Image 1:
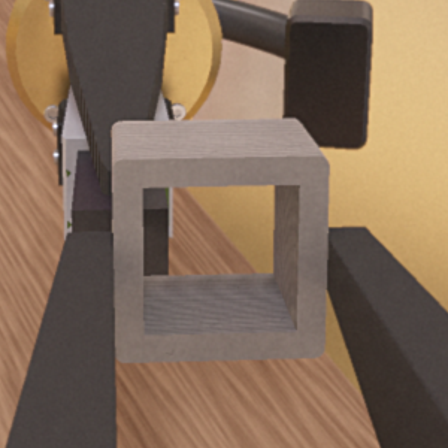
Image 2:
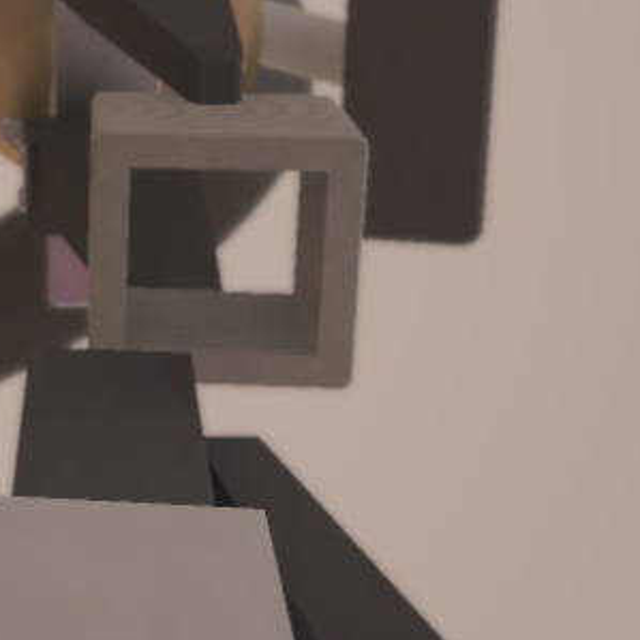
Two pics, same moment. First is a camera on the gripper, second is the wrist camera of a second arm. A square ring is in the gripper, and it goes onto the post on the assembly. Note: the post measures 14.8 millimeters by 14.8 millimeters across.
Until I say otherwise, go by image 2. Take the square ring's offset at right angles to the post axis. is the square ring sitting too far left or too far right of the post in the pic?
too far right

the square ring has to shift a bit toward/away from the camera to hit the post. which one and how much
away, 10 mm
